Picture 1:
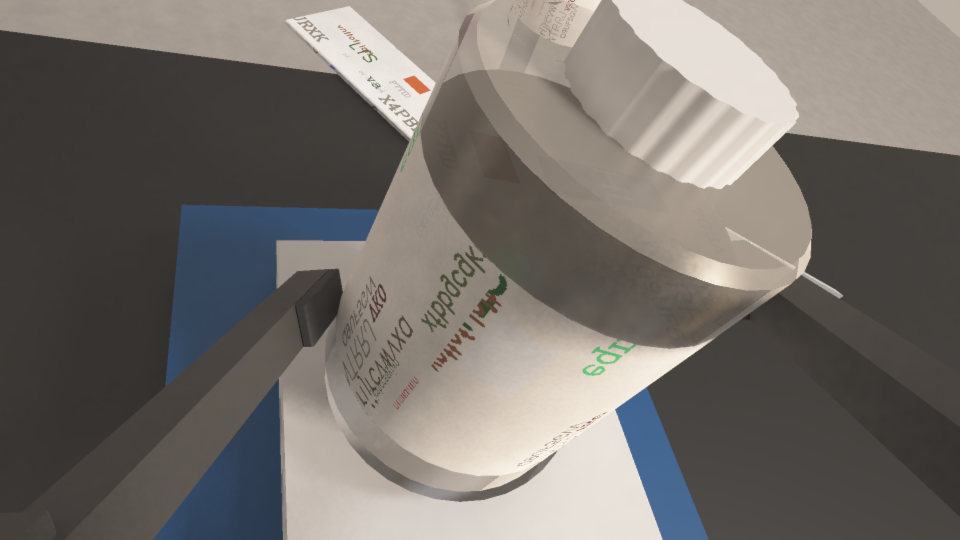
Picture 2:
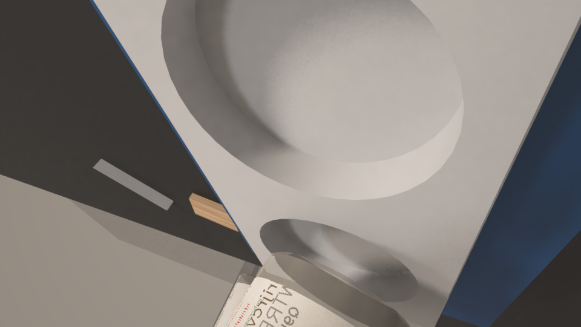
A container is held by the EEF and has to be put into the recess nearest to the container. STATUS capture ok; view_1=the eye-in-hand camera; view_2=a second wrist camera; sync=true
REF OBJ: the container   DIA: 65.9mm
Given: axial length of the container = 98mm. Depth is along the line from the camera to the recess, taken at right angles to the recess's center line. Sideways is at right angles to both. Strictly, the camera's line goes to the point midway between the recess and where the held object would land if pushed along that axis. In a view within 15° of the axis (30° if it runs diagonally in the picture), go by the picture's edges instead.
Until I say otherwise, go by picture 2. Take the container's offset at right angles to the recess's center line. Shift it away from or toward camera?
Away
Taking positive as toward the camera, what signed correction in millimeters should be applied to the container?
-7 mm
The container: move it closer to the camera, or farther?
Farther
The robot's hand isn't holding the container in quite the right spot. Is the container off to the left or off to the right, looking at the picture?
It's off to the right.
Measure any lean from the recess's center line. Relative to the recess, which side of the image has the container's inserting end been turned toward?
Right
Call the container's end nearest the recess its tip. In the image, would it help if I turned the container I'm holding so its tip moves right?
No
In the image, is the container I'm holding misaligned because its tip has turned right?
Yes
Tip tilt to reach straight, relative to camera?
4° away from the camera.
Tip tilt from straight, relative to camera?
4° toward the camera.
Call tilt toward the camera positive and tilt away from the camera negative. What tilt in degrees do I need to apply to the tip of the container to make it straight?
-4°
